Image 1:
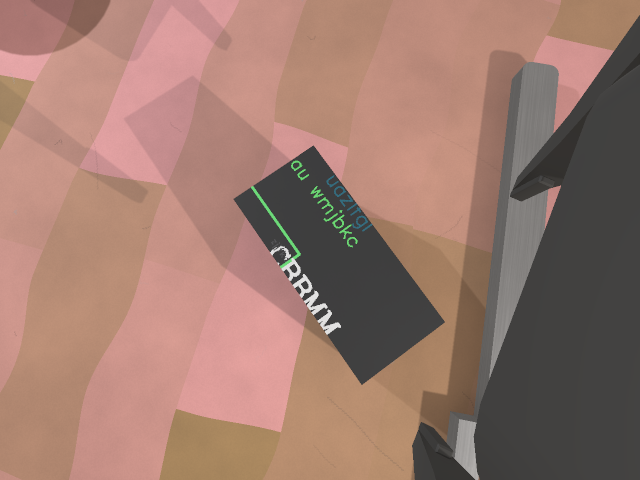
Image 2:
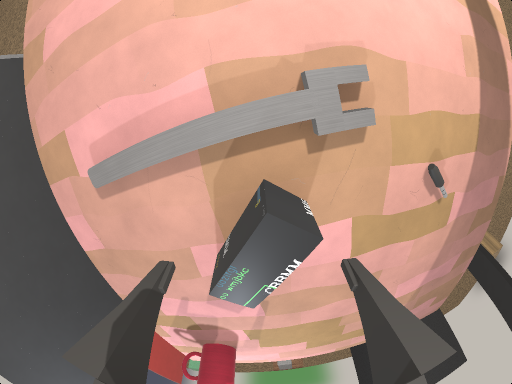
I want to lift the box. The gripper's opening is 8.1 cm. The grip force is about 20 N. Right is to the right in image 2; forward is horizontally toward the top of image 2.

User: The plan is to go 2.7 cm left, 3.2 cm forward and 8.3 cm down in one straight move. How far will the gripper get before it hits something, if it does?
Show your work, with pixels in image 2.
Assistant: Path of the gripper's tip: (258, 267) to (221, 152)
Height above the table: 9.1 cm to 0.8 cm
After 8.9 cm, a finger hits the wrench at (171, 158).
Answer: About 8.9 cm
